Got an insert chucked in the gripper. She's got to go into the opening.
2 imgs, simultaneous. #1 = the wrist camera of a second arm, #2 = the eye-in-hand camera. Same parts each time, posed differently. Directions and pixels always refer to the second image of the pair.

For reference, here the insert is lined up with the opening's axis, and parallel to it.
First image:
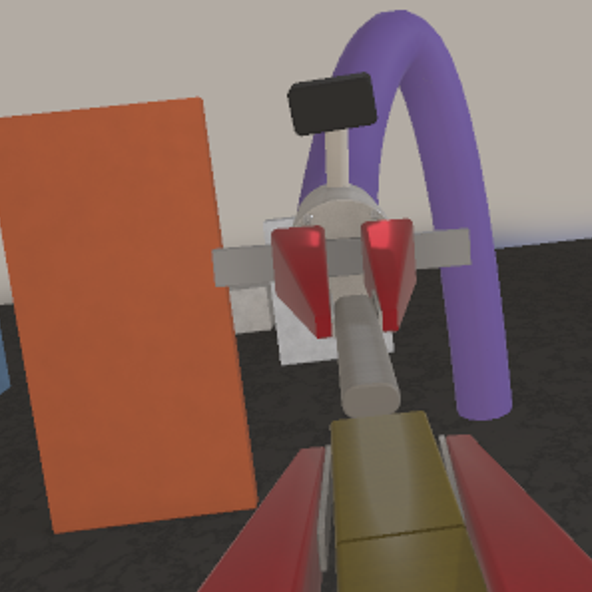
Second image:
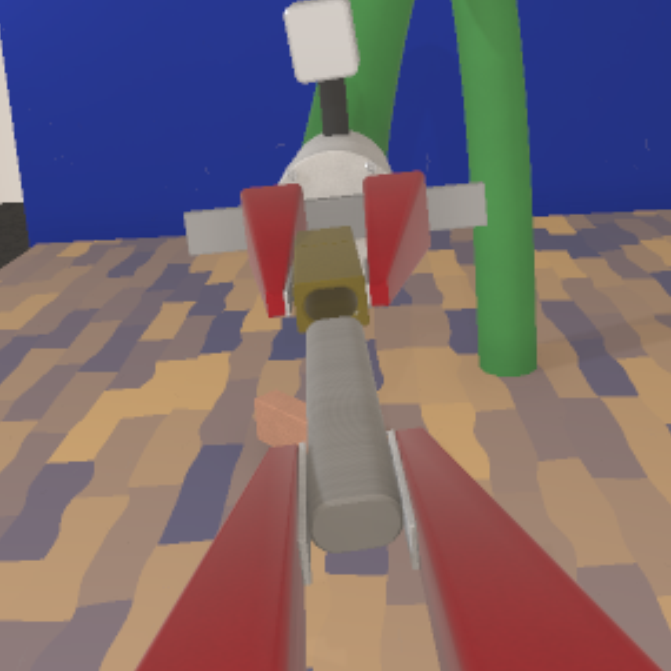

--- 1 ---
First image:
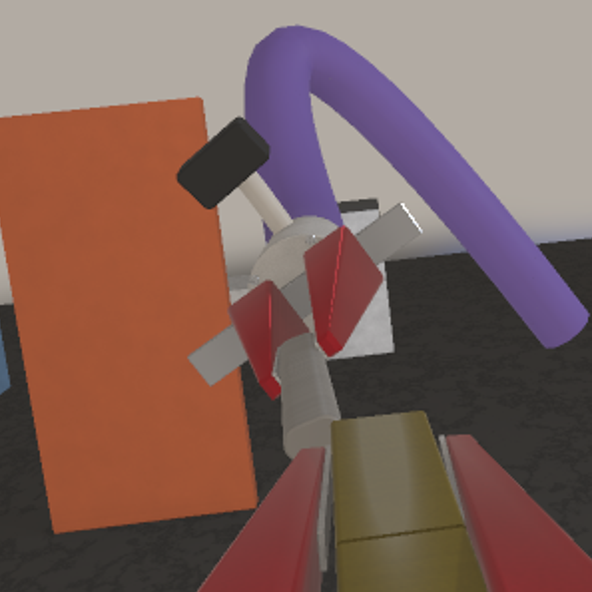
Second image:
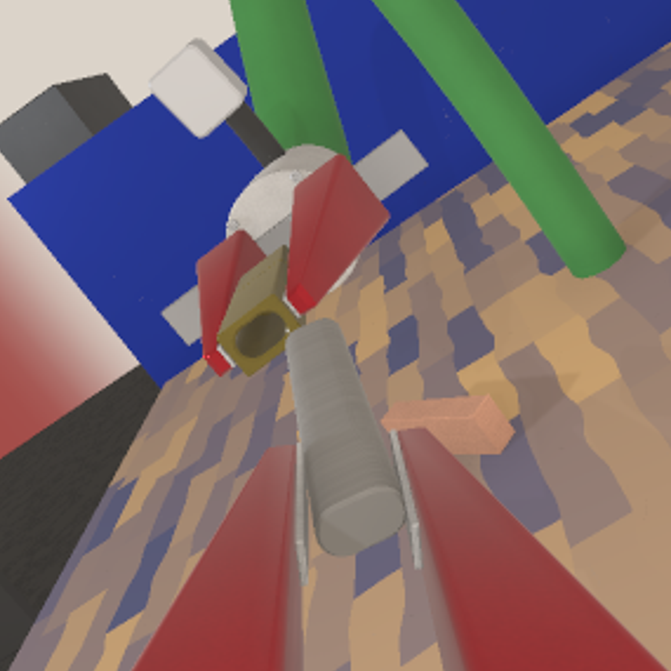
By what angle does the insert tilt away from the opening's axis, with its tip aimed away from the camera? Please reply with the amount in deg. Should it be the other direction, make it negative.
0

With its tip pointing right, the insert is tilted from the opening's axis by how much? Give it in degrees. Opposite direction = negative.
-6

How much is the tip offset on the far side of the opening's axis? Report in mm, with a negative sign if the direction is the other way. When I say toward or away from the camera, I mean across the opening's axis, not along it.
-7

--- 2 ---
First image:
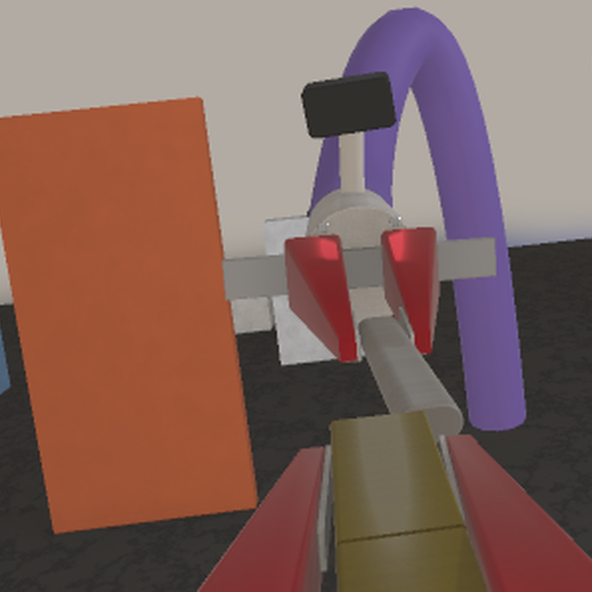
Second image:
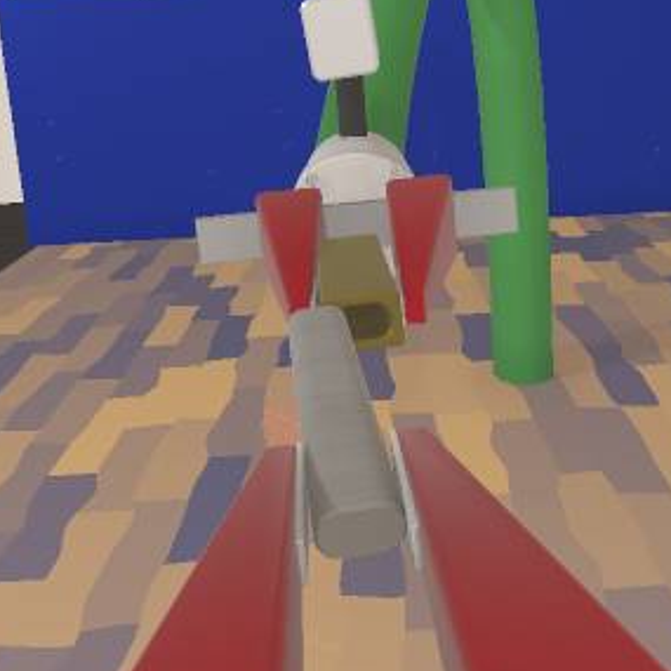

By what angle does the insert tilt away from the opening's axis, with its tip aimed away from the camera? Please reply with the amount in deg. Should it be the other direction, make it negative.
-3

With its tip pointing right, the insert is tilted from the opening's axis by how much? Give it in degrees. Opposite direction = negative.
-3

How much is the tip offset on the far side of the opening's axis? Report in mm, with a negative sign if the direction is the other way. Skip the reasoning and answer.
-3

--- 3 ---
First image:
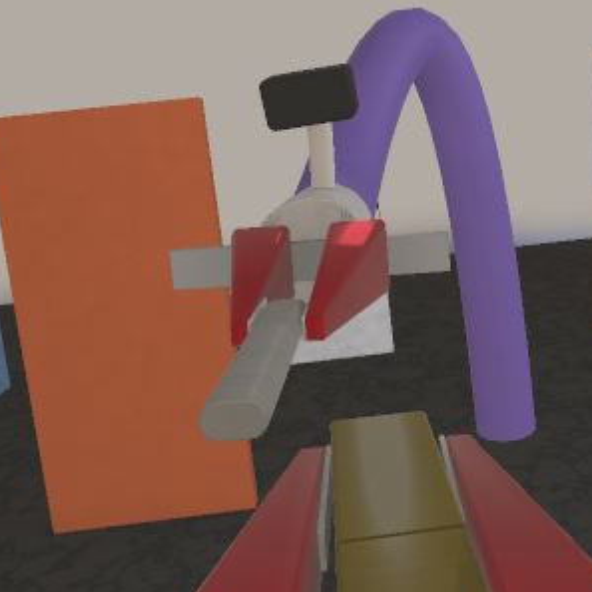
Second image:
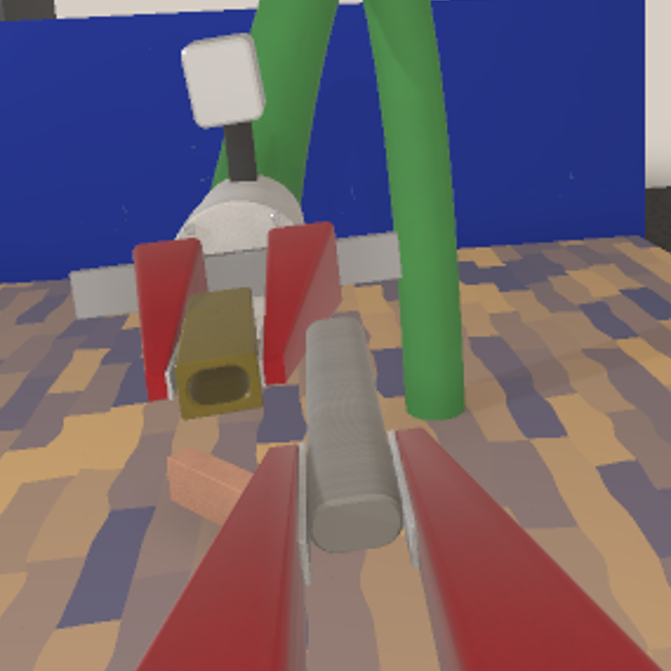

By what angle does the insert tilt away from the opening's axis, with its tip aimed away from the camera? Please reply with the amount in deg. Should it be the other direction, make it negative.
-1

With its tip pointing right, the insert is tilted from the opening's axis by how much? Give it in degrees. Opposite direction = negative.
5

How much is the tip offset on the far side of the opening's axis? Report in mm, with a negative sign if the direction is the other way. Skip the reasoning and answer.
-8

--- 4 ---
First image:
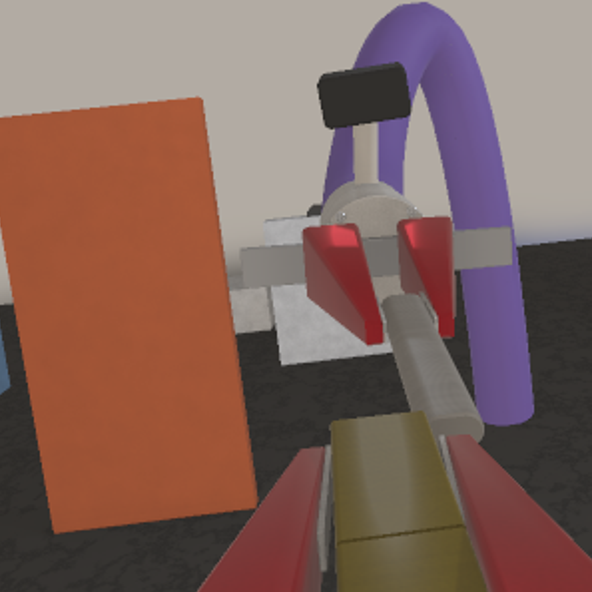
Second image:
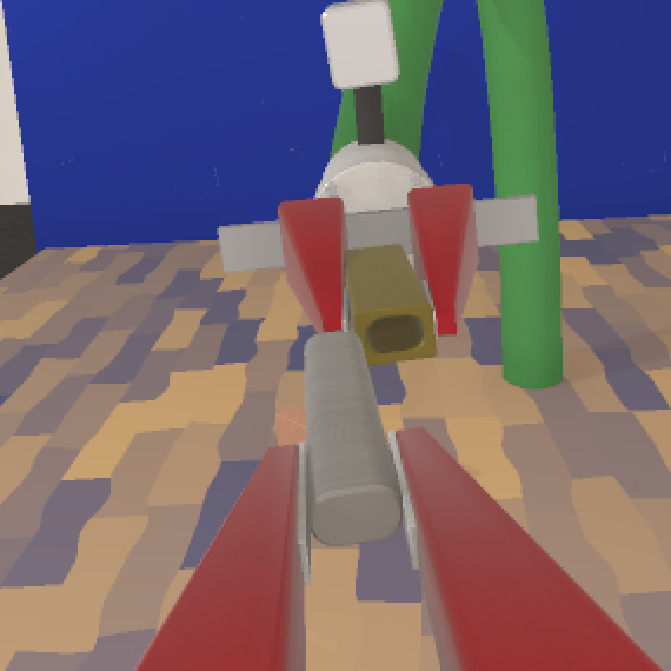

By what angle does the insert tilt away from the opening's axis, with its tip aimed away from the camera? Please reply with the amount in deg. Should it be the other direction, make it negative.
3

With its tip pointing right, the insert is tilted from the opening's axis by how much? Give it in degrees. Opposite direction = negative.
-1

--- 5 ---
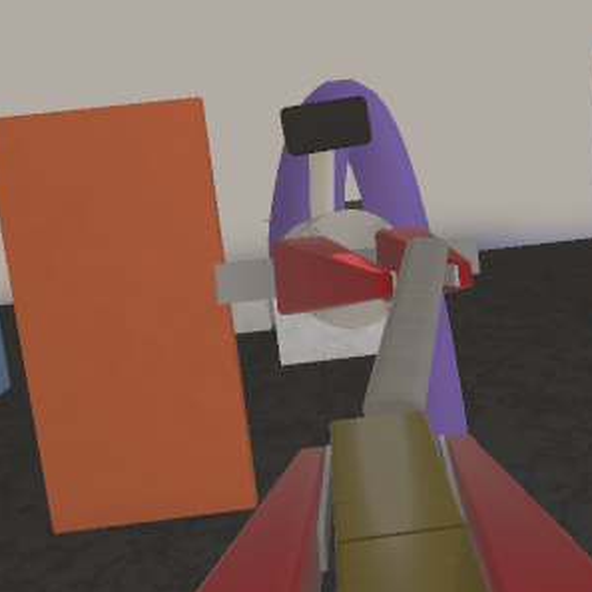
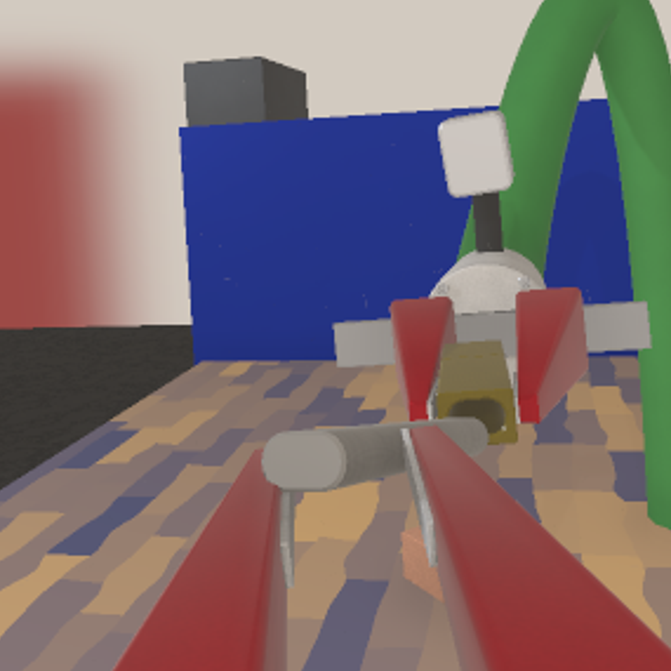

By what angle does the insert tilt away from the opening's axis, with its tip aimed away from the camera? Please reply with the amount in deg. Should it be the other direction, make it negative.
14

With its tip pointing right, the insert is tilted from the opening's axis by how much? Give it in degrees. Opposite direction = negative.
16

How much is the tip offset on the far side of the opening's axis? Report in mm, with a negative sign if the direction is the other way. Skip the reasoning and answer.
0
